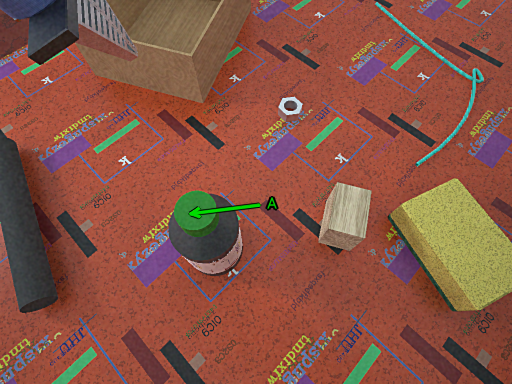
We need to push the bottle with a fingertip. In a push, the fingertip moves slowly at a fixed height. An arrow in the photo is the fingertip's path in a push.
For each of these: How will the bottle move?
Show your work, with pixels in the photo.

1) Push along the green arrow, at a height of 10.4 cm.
Center of mass: [209, 236]
Path: [258, 205] to [191, 213]
The push is 10.4 cm up, and the edge of the base is 2.7 cm past the center of mass.
Tipping takes table friction over about 0.3, and most tables have more.
Answer: It starts to tip over.
